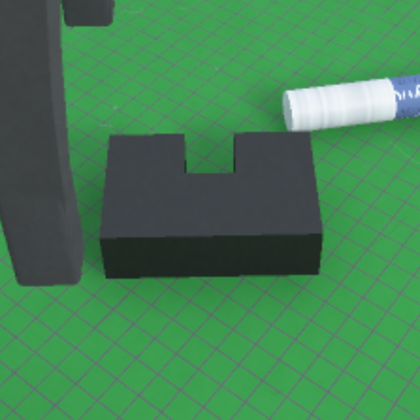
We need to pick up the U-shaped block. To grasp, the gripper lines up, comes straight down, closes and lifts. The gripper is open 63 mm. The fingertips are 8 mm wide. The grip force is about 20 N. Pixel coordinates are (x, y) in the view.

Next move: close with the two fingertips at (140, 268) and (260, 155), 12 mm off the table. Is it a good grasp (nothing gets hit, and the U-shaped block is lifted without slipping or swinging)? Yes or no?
No
